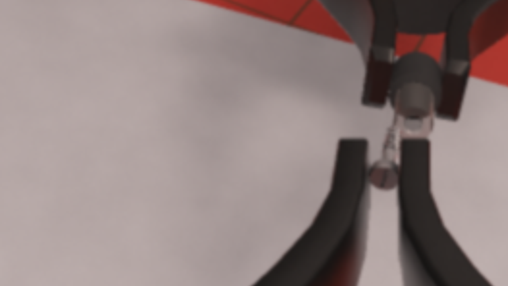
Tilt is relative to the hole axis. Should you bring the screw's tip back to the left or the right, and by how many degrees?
The left, 3°

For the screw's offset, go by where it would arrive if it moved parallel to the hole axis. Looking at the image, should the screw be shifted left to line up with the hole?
No

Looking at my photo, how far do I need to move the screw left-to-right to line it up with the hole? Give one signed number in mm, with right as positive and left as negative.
+4 mm
